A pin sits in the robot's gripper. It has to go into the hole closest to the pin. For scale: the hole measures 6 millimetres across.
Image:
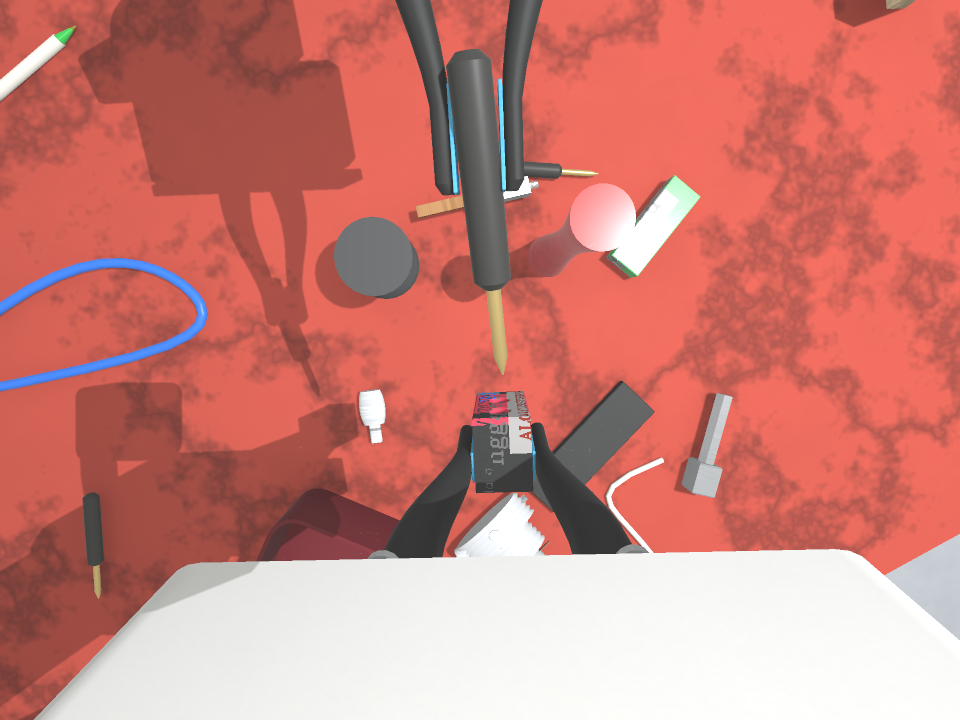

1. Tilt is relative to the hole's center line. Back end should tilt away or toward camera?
away

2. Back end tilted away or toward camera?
toward

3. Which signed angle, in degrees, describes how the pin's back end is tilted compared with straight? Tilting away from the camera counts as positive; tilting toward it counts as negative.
-17.4°

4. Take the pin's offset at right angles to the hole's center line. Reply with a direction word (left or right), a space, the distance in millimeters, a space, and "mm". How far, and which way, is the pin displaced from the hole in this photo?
right 1 mm

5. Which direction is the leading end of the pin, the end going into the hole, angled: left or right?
right

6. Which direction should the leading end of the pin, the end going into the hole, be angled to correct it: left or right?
left

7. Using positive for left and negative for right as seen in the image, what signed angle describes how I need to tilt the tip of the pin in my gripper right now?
3.4°
